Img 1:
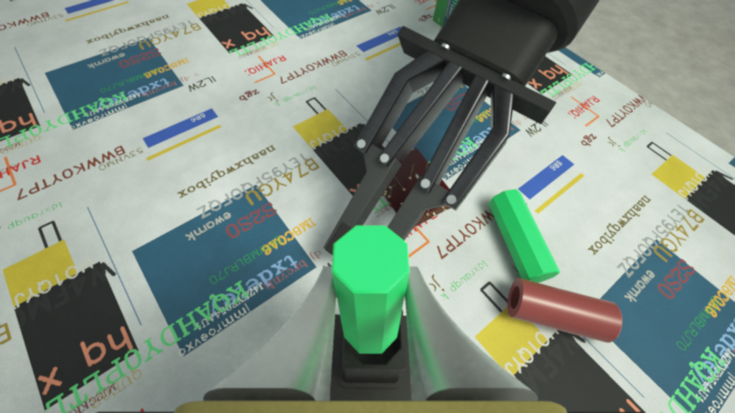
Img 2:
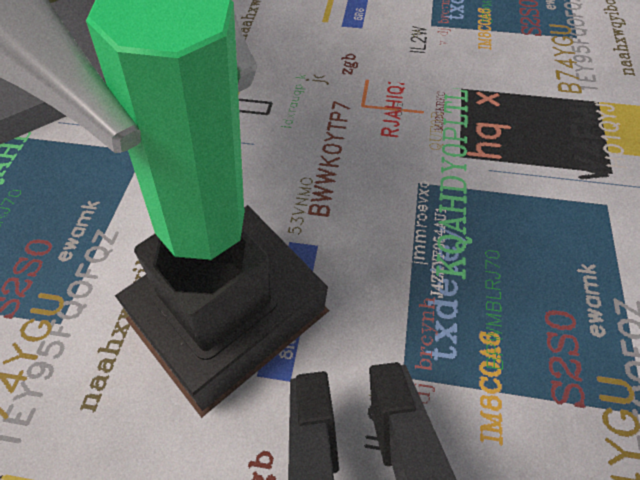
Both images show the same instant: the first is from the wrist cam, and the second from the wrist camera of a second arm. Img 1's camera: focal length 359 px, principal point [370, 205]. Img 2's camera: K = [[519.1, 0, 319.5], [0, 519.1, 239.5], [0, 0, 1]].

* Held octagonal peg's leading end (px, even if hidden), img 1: [370, 327]
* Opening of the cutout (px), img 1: [374, 335]
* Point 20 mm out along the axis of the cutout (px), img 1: [377, 319]
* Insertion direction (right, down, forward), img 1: [-0.06, 0.60, 0.80]
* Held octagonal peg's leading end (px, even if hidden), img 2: [200, 223]
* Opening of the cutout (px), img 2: [201, 252]
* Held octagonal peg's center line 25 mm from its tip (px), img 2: [187, 151]
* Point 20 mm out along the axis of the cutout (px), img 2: [188, 209]
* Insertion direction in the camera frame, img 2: [-0.06, 0.50, 0.87]
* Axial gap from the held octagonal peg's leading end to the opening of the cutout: 12 mm
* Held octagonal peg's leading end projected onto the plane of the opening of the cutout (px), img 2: [207, 247]
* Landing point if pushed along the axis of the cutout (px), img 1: [369, 336]

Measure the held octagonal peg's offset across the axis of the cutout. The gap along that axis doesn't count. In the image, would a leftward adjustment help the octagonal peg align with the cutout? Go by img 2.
Yes

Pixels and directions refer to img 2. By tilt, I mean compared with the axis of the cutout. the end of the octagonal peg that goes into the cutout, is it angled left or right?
left

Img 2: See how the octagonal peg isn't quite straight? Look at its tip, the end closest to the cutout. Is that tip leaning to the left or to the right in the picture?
Left

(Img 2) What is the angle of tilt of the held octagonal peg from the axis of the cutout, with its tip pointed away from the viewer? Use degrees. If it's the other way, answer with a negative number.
-1
